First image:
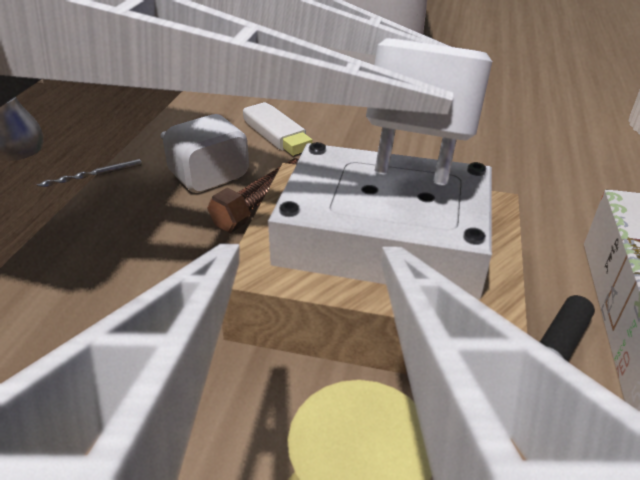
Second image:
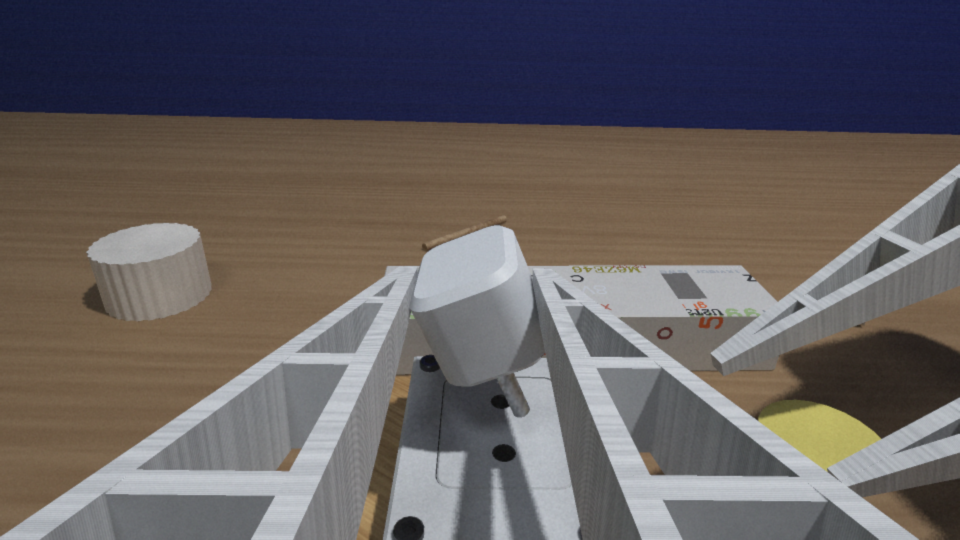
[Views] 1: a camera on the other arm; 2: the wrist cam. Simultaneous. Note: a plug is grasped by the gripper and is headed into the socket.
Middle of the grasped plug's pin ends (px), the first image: (410, 178)
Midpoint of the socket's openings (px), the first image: (397, 193)
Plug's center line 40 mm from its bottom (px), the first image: (435, 47)
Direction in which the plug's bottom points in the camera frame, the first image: [-0.15, 0.95, 0.29]
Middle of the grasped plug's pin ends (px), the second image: (520, 388)
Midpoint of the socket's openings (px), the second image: (502, 425)
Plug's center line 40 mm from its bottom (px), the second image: (461, 259)
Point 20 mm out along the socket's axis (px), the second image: (505, 364)
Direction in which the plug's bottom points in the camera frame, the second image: [0.37, 0.85, 0.38]
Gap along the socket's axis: 9.4 mm
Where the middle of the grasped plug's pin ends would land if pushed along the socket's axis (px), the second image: (518, 416)
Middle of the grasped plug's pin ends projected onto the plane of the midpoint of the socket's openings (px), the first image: (407, 202)
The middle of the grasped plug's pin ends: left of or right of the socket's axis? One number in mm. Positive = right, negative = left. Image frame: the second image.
+4.1
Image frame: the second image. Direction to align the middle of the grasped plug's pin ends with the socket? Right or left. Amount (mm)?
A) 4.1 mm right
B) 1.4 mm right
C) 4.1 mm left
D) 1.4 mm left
C
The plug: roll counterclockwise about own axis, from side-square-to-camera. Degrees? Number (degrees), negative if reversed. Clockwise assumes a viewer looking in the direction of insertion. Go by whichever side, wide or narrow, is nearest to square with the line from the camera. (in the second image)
-12
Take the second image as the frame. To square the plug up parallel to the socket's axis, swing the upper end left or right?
Right
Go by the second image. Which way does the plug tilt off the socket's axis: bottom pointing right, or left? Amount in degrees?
Right, 23°
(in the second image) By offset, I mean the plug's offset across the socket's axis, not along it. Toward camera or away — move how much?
4.0 mm toward the camera.
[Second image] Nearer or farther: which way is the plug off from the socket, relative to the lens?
Farther
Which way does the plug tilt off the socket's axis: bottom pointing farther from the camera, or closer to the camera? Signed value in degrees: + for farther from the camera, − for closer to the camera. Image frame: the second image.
-1
